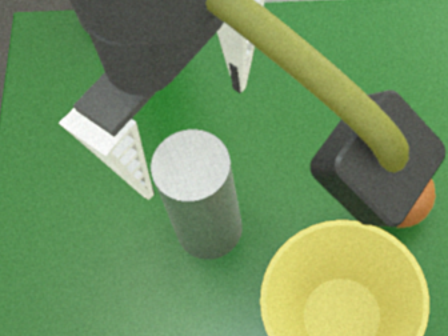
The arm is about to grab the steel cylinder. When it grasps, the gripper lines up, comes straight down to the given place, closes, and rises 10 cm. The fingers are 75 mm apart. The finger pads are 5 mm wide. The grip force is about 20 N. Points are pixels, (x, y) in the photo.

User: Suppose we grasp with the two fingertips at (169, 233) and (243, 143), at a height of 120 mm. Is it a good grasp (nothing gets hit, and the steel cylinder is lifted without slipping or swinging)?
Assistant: No
